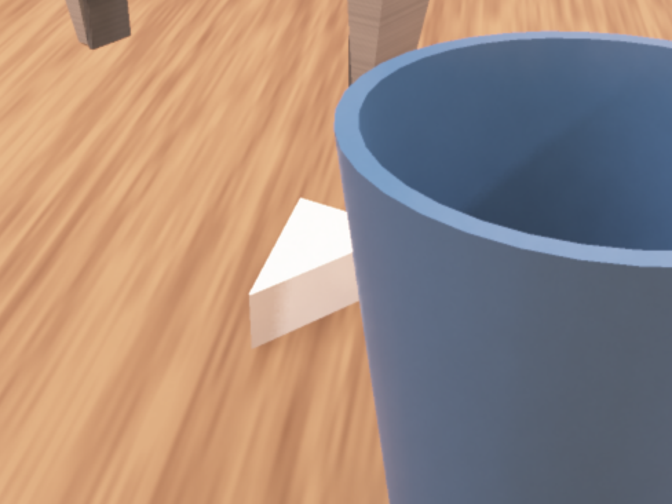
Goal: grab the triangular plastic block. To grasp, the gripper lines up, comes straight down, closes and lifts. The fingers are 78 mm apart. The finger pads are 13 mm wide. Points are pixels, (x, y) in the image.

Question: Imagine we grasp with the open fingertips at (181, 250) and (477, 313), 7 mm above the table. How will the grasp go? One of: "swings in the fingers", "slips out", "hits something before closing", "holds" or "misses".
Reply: holds
